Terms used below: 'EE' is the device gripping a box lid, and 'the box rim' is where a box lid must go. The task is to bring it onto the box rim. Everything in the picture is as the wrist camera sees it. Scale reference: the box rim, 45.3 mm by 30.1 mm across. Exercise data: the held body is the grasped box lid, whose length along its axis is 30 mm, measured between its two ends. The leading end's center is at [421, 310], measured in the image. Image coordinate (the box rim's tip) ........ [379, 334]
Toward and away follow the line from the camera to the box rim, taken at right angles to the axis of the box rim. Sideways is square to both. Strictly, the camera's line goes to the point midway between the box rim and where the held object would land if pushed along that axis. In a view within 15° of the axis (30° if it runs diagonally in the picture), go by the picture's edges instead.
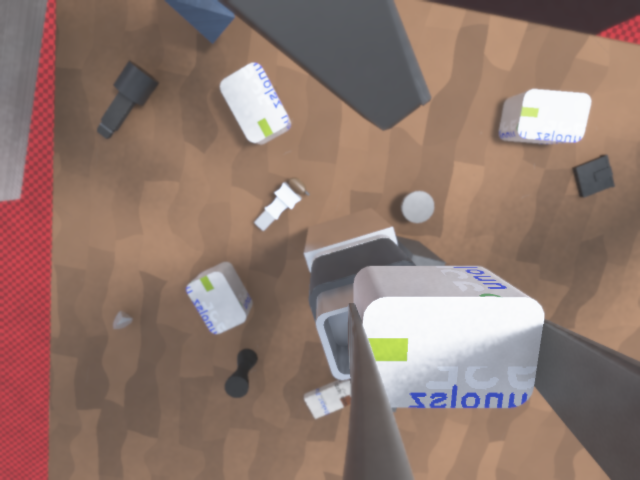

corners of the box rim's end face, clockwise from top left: [312, 316], [426, 283], [444, 352], [335, 382]
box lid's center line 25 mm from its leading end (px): [444, 346]
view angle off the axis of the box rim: 29°
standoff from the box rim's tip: 0.0084 m
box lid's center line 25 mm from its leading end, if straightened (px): [445, 346]
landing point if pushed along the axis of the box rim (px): [415, 301]
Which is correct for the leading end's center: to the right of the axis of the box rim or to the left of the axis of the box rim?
right
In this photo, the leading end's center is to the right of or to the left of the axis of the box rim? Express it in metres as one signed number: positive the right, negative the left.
0.0180
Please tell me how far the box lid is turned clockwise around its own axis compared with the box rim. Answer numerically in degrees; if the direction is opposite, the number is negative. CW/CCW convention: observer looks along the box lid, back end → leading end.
17
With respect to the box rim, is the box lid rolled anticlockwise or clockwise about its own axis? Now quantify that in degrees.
clockwise, 17°
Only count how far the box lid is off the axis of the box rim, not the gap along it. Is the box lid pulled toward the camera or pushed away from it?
pulled
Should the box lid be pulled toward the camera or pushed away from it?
pushed
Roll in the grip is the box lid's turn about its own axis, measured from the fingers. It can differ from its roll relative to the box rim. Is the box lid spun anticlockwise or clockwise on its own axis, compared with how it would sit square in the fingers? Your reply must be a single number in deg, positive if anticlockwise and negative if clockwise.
0
